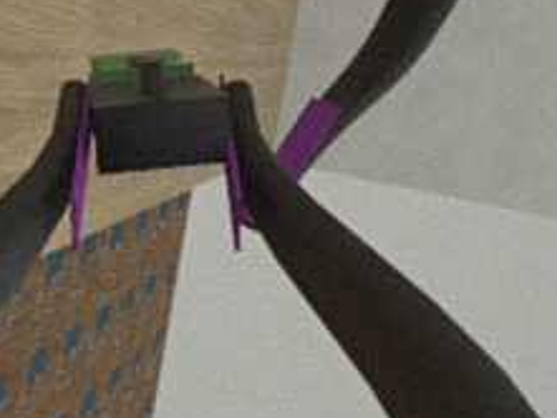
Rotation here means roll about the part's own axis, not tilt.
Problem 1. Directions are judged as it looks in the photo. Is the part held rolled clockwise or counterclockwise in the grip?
counterclockwise
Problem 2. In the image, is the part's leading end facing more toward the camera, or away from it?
away
